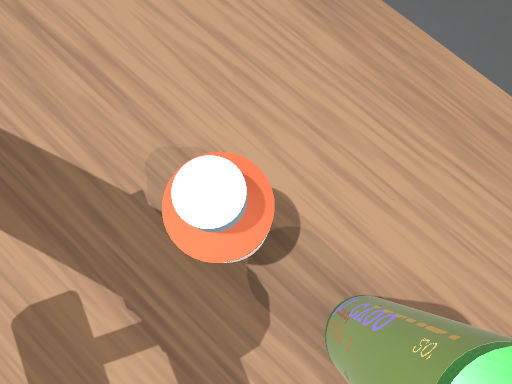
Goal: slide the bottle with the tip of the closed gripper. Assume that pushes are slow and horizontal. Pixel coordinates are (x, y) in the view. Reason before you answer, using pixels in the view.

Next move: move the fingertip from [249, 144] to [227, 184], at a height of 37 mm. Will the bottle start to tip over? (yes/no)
Center of mass: [224, 214]
The push is 37 mm up, and the edge of the base is 26 mm past the center of mass.
Tipping takes table friction over about 0.7, and most tables have less.
Answer: no
